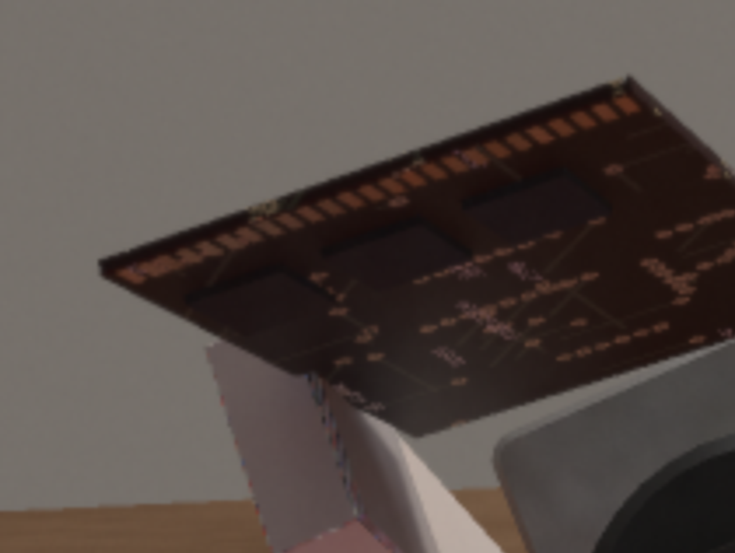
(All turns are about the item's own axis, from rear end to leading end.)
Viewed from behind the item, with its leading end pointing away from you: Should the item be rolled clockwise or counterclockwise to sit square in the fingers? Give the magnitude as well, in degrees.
Clockwise, 10°
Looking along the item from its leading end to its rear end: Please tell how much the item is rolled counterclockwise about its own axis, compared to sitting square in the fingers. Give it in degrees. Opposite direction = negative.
-10
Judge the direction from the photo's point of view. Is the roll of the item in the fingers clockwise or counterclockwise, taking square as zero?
Clockwise
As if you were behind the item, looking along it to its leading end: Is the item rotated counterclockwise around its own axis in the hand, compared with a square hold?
Yes
